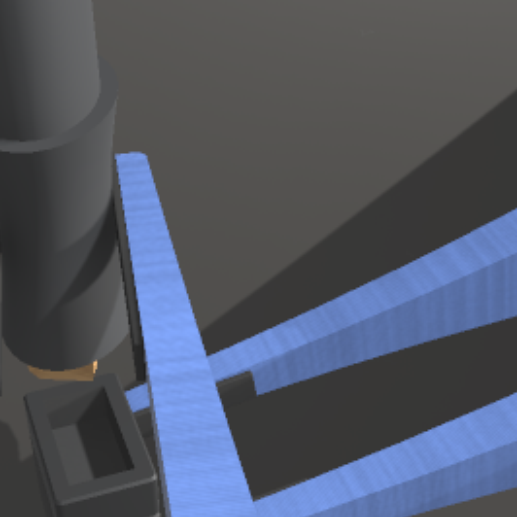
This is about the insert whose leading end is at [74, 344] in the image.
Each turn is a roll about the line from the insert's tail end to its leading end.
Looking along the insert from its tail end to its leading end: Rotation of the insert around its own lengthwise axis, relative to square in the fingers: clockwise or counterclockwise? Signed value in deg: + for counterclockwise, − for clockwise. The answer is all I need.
-13
